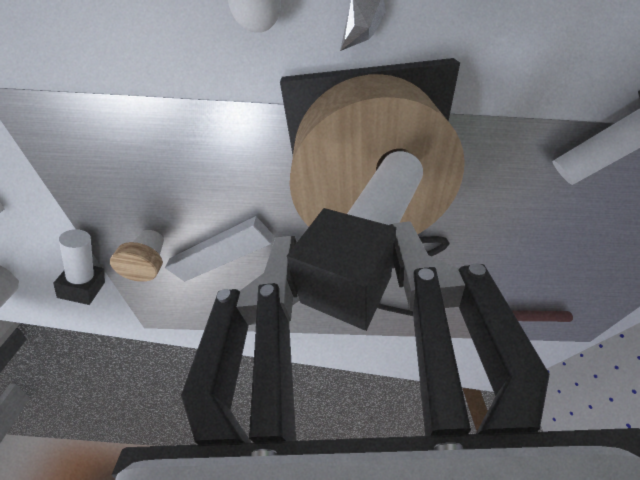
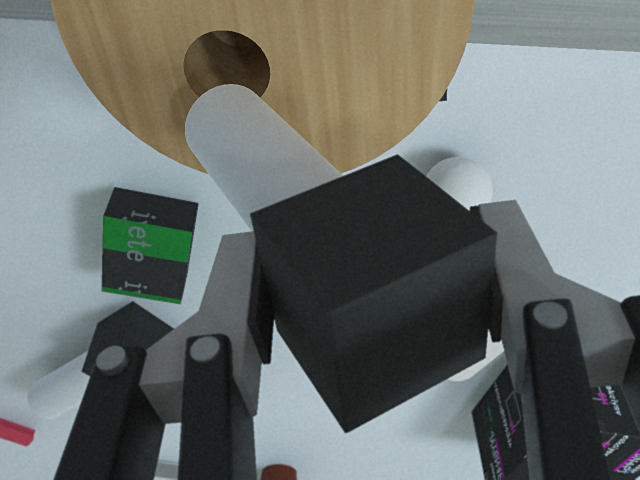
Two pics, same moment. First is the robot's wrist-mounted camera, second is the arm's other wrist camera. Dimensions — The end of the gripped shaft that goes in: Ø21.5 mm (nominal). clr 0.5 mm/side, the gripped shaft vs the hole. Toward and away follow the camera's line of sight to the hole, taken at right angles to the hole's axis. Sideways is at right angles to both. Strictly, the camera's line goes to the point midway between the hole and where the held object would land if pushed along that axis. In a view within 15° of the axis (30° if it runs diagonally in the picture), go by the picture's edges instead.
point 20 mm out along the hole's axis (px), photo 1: (402, 186)
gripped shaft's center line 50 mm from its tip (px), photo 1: (364, 234)
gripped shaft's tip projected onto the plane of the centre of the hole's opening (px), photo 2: (233, 93)
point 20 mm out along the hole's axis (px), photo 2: (217, 112)
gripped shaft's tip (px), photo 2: (226, 125)
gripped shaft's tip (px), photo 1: (401, 170)
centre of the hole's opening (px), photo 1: (395, 166)
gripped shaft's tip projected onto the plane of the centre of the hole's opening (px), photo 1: (396, 156)

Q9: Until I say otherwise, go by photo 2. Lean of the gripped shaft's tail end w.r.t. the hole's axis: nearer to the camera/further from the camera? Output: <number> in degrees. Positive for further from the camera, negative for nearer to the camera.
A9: -14
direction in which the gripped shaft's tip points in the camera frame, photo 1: [0.48, -0.67, 0.57]

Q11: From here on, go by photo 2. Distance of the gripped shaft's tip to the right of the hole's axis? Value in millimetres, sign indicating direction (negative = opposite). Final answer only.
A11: +2.7

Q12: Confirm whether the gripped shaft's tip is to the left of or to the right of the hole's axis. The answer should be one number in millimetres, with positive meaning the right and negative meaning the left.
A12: +2.7
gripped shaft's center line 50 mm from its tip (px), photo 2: (319, 229)
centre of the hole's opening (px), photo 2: (227, 71)

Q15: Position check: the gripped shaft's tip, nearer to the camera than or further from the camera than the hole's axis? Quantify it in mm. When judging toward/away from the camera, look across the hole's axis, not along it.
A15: further, 6.0 mm

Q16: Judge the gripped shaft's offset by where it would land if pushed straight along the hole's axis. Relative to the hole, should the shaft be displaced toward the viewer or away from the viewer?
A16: Toward the viewer

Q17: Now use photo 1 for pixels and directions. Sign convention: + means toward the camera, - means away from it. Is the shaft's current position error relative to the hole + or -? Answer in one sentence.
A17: The error is +.

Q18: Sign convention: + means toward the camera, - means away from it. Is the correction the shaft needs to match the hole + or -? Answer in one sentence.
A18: The correction is -.
